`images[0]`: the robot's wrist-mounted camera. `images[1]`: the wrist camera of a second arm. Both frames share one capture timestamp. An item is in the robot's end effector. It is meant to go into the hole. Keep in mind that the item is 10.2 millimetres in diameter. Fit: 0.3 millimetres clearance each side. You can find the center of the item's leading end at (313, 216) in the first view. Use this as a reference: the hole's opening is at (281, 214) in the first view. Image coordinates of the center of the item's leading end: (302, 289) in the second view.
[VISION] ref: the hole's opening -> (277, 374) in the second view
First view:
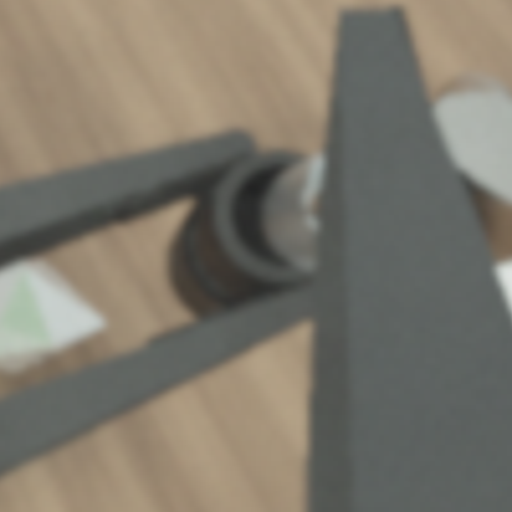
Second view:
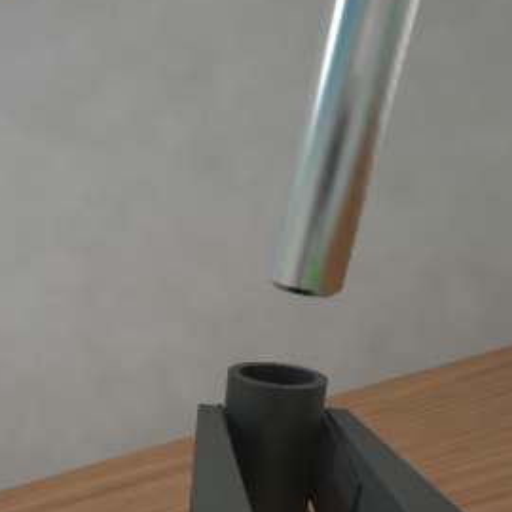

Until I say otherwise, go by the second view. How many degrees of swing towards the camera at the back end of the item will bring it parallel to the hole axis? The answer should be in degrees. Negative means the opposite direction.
-3.3
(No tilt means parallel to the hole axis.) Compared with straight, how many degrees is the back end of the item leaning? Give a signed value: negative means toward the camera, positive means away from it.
-3.3°
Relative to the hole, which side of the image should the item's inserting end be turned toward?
Right
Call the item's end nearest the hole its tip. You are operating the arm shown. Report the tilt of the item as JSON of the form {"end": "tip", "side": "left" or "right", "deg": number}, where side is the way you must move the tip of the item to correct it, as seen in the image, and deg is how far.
{"end": "tip", "side": "right", "deg": 5.8}
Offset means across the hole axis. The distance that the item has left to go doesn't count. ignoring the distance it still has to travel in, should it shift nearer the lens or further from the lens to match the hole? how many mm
nearer the lens, 1.1 mm
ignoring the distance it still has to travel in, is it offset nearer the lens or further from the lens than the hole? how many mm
further from the lens, 1.1 mm
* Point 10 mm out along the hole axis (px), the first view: (296, 200)
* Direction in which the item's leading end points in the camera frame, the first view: [0.03, 0.17, 0.99]
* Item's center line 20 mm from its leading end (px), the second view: (340, 134)
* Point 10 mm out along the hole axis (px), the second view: (285, 305)
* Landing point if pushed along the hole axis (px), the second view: (291, 373)
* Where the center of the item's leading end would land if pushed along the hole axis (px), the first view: (293, 232)
